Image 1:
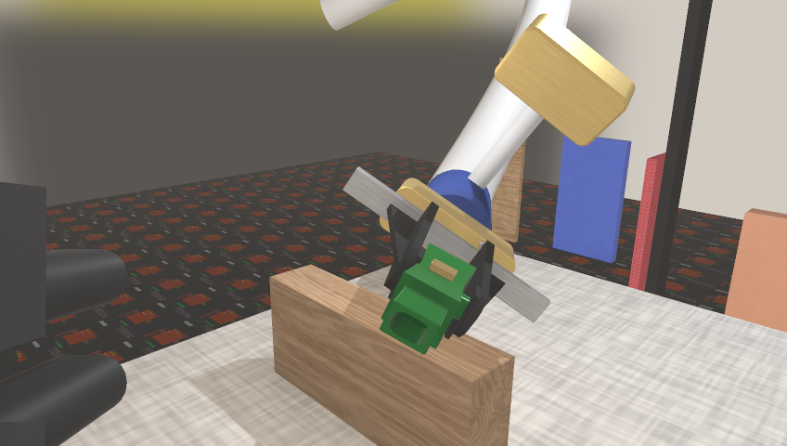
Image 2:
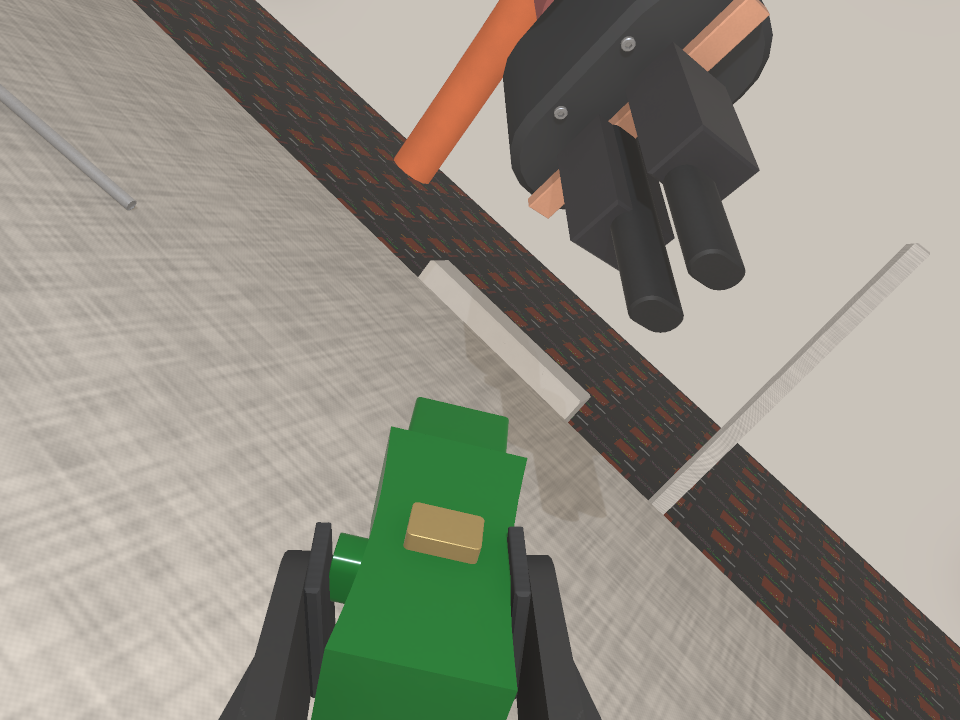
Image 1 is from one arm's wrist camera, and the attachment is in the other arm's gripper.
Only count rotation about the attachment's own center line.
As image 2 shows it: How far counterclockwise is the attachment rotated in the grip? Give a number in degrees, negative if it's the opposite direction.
-9.3
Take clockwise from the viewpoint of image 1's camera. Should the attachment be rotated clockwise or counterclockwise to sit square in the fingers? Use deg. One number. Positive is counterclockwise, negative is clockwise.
-9.3
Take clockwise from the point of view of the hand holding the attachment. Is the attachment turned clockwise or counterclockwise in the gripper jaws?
clockwise
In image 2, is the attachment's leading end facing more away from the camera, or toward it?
away
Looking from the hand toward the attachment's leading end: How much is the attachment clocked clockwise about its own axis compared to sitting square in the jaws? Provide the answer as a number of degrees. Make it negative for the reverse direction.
9.3
